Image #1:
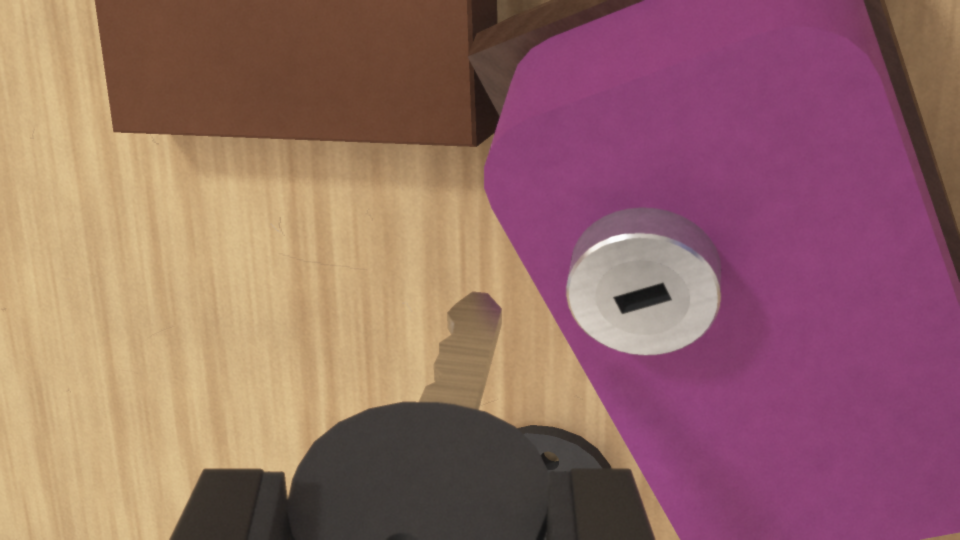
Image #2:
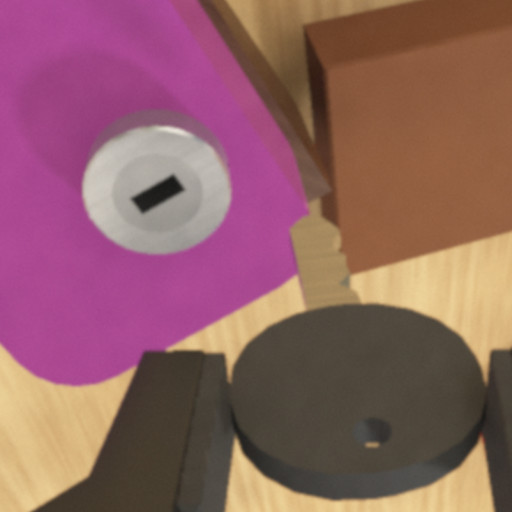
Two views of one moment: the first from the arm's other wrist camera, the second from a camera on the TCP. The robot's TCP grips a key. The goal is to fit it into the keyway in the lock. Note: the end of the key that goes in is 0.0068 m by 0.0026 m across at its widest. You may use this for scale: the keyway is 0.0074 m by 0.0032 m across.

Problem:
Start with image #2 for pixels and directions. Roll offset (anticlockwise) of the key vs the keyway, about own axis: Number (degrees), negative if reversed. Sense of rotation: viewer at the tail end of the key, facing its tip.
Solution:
-27
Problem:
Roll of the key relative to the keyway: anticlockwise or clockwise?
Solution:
clockwise
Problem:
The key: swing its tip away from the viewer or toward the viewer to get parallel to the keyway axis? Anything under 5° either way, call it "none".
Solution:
none
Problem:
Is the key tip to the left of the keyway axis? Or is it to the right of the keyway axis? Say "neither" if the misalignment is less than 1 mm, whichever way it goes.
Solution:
right
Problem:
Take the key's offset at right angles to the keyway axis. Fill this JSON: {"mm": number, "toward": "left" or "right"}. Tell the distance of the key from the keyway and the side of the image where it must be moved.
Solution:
{"mm": 21.0, "toward": "left"}
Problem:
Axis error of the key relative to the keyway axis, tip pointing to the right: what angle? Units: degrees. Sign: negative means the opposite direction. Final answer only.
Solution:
-1
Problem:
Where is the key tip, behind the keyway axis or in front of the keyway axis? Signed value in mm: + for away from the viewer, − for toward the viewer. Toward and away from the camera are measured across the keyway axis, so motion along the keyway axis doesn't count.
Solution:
3.6
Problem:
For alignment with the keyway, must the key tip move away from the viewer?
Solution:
no
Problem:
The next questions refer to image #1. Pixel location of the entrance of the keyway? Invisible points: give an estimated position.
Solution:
(642, 298)
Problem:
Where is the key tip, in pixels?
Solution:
(480, 300)
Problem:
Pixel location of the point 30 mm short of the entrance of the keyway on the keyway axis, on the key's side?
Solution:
(627, 456)
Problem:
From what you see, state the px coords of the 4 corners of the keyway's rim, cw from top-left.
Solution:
(612, 296), (663, 282), (672, 299), (621, 314)
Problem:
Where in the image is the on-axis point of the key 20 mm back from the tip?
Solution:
(450, 400)
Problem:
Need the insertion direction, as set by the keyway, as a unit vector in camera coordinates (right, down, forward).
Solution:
[0.17, -0.59, 0.79]
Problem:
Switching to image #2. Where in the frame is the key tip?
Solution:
(310, 223)
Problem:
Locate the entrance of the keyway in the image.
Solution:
(158, 194)
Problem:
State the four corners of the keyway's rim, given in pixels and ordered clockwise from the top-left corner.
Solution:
(129, 198), (173, 173), (186, 189), (142, 214)
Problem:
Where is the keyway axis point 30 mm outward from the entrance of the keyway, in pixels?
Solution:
(154, 313)
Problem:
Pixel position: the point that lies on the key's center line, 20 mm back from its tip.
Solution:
(333, 304)
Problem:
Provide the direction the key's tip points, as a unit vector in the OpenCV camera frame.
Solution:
[-0.20, -0.49, 0.85]
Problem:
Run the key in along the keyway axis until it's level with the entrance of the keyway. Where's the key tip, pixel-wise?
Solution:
(304, 198)
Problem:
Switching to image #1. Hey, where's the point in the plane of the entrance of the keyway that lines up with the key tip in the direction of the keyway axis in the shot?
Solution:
(489, 266)
